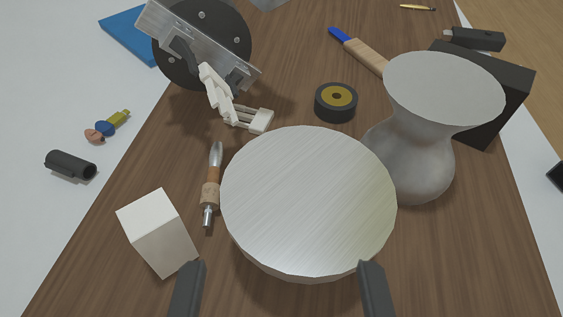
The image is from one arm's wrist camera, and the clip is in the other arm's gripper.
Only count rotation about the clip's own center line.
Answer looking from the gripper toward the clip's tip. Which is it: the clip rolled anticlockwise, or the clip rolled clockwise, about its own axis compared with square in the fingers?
anticlockwise
